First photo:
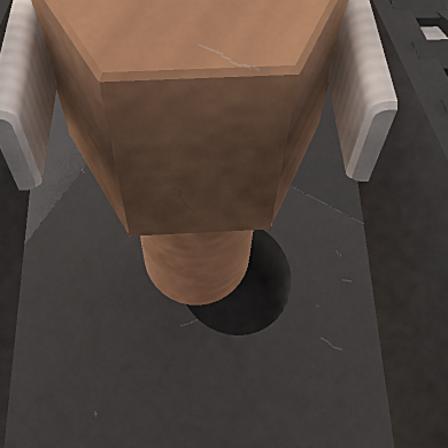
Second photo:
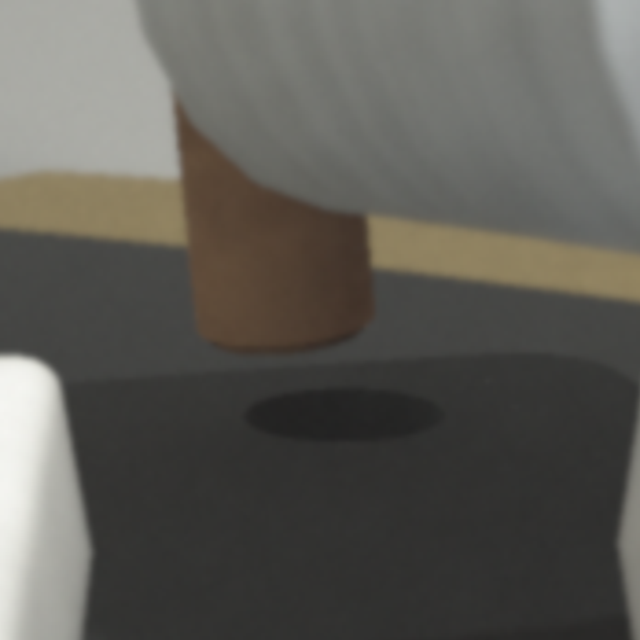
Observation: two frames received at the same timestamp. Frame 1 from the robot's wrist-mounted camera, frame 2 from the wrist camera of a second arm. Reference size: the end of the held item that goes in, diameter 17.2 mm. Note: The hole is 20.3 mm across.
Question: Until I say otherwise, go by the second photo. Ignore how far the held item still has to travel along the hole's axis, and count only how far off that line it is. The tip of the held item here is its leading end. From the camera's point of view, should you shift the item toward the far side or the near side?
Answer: The far side
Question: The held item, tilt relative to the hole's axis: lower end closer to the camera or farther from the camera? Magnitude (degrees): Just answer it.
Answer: 3° farther
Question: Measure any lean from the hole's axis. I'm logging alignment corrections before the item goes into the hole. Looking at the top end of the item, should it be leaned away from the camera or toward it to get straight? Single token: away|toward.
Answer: away
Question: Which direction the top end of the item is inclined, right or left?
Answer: It is inclined to the left.
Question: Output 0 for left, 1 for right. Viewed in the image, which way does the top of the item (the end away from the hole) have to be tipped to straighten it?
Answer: 1
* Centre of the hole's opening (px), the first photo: (235, 274)
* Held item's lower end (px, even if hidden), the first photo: (196, 253)
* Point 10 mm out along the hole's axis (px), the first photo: (243, 252)
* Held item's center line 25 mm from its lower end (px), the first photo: (195, 179)
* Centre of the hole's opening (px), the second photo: (344, 413)
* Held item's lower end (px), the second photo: (287, 332)
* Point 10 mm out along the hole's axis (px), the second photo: (343, 316)
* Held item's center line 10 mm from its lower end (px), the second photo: (278, 232)
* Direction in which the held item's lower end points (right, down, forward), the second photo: [0.07, 0.91, 0.41]
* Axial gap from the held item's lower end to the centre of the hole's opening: 9.6 mm
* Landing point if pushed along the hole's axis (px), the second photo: (288, 429)
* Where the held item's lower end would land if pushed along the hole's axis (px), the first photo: (191, 275)
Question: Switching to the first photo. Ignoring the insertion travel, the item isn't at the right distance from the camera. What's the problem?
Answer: It's too close to the camera.
